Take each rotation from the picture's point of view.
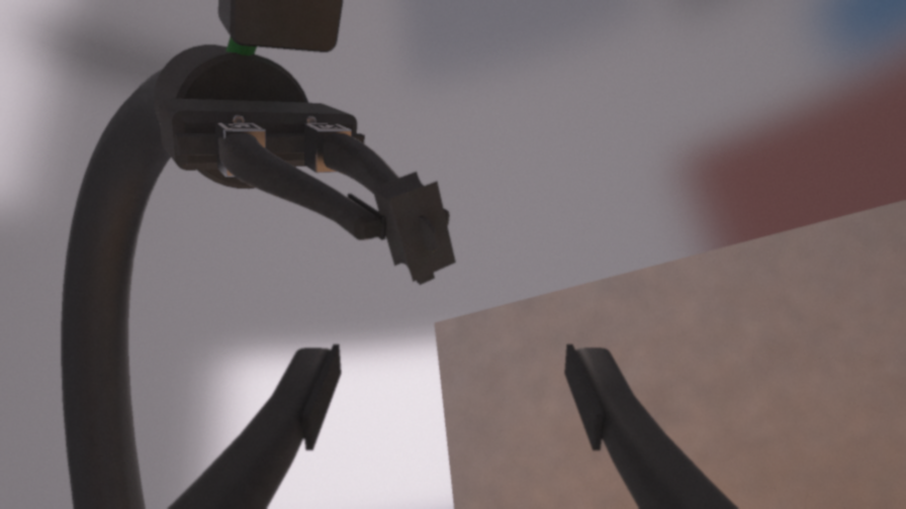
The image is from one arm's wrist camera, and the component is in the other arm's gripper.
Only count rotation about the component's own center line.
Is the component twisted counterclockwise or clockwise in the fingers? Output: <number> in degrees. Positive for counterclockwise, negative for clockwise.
18
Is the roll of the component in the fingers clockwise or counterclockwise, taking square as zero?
counterclockwise
